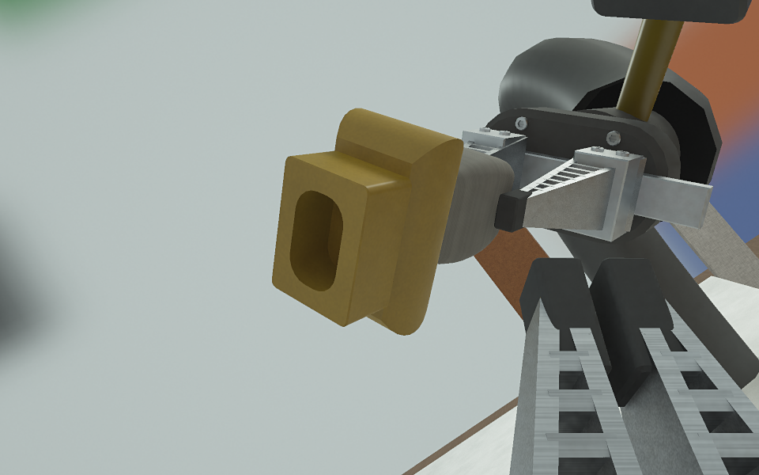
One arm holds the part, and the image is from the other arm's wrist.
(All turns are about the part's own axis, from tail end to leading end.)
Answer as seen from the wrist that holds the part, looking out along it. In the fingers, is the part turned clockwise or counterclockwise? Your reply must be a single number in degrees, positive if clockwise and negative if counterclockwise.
-6.0
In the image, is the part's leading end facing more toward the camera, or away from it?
Toward
